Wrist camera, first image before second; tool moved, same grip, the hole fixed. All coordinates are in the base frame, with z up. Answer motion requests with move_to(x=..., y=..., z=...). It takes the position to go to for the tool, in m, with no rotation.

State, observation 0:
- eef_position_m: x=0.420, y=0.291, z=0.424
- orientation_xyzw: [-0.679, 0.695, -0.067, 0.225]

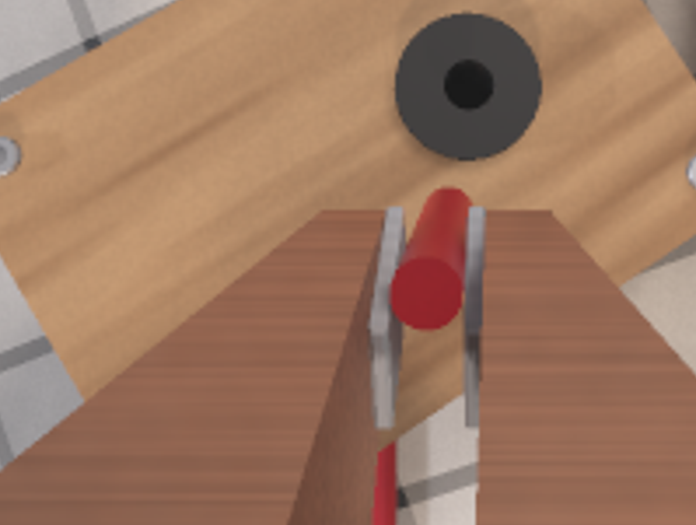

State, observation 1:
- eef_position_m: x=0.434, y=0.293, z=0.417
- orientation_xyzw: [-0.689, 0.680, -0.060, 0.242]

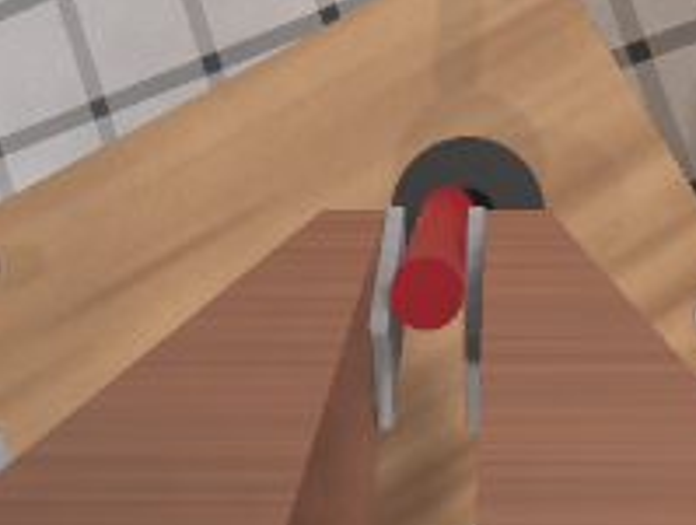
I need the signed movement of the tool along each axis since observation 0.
x=0.014, y=0.002, z=-0.007
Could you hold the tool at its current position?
move_to(x=0.434, y=0.293, z=0.417)
